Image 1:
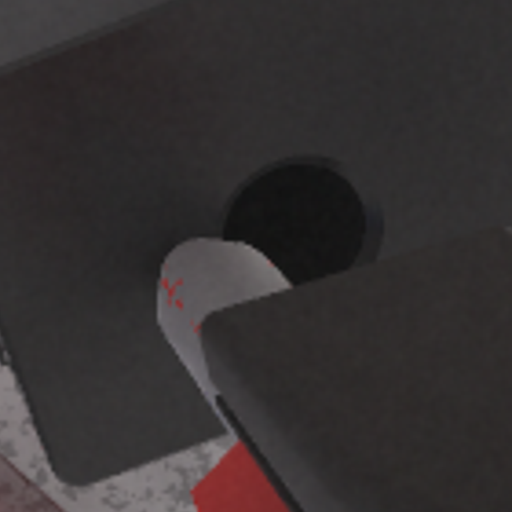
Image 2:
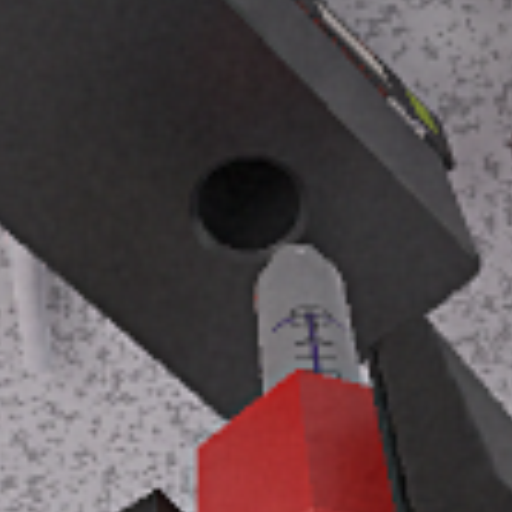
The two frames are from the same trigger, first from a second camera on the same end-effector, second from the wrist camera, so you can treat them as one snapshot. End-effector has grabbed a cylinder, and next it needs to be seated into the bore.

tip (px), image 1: [198, 273]
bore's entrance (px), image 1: [298, 237]
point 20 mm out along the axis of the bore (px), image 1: [380, 319]
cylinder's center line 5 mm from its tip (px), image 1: [213, 293]
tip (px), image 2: [296, 266]
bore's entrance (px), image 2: [249, 209]
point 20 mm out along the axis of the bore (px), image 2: [253, 285]
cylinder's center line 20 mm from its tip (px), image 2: [307, 347]
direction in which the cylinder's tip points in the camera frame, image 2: [-0.01, -0.47, 0.88]
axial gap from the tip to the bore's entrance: 1.4 mm
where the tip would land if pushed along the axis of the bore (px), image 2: [295, 261]
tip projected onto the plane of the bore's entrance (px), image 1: [193, 268]

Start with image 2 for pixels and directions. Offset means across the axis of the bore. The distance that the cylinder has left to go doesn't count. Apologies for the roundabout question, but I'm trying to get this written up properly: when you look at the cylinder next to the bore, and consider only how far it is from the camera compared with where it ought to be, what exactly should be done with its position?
Move it closer to the camera

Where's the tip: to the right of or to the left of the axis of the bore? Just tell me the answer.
right

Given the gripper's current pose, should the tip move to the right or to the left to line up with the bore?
left

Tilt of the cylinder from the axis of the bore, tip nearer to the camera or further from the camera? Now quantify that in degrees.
further, 0.3°
